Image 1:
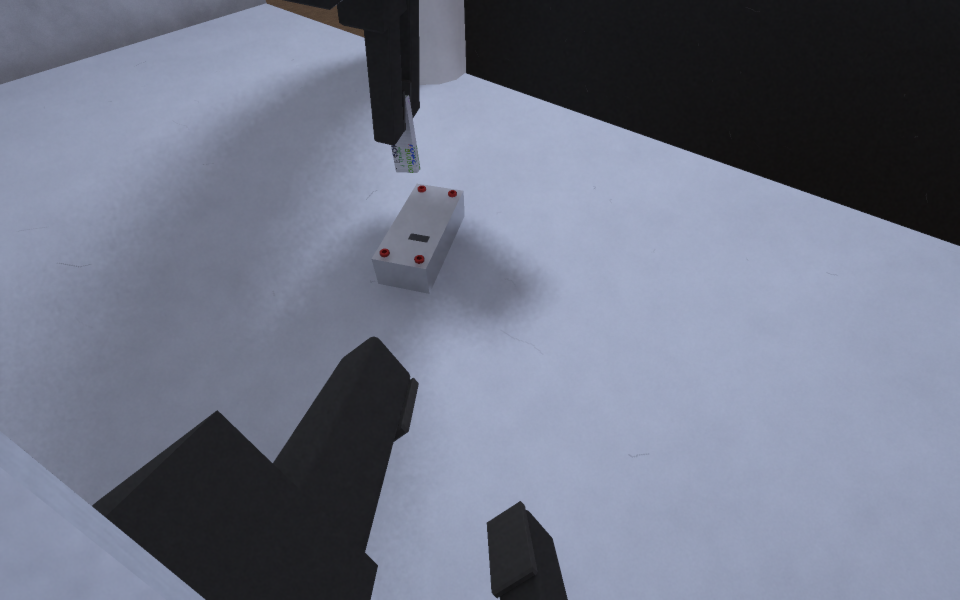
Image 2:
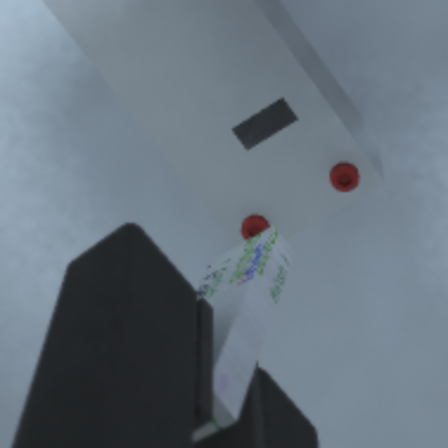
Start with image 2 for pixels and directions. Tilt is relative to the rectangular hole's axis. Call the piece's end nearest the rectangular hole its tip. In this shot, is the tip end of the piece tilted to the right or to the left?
It's tilted to the right.
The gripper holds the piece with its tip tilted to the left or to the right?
The tip is tilted to the right.
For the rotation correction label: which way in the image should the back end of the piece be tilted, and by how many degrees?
Right, 10°
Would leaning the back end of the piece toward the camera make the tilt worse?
Yes
